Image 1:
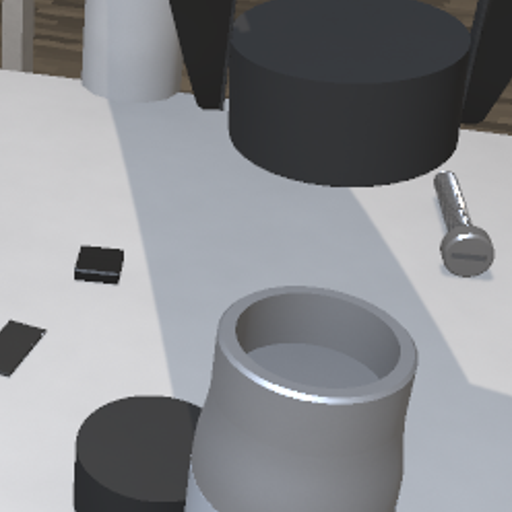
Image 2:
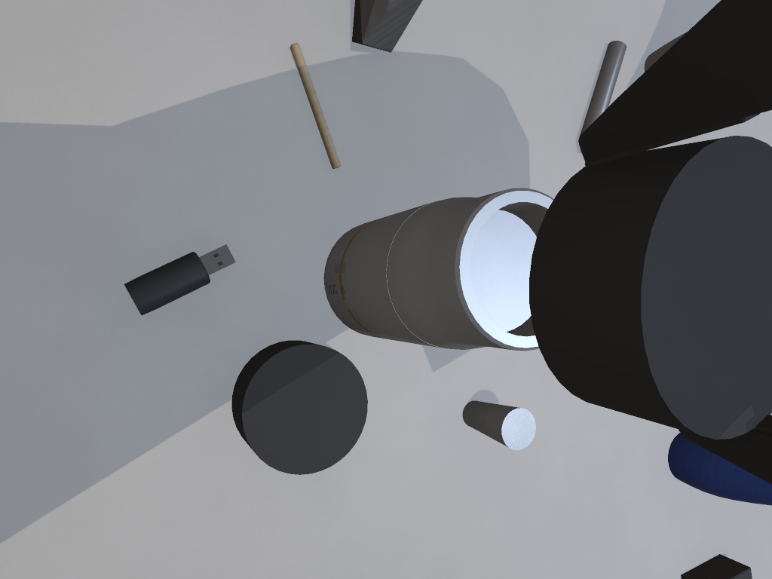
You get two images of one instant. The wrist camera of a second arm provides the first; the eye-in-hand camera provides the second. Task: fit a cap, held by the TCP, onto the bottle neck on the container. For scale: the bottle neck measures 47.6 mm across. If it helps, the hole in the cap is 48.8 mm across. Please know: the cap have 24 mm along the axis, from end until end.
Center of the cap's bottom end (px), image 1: (341, 131)
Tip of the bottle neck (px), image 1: (317, 337)
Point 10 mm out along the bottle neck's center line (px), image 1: (323, 302)
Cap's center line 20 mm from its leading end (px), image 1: (346, 50)
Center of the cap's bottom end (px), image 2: (621, 282)
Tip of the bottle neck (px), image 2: (527, 269)
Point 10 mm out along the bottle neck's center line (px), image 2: (550, 267)
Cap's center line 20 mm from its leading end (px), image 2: (717, 288)
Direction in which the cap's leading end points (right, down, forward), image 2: [-0.49, -0.06, 0.87]
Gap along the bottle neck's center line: 47.7 mm
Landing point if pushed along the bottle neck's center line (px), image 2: (489, 286)
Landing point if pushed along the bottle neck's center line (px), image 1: (312, 305)

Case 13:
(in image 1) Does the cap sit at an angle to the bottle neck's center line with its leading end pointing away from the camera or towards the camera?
Away

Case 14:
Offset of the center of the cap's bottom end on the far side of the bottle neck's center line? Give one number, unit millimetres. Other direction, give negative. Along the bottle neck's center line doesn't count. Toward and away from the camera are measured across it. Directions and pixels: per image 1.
13.7

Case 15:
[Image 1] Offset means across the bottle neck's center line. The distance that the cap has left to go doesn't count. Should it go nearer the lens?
Yes

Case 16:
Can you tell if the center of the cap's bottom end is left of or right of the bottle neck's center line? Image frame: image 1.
Left

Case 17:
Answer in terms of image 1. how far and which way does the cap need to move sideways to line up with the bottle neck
2.5 mm right

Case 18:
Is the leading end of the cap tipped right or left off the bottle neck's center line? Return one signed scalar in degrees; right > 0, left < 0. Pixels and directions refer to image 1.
5

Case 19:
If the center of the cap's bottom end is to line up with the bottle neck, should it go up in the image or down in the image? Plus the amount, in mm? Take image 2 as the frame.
Up, 4.3 mm
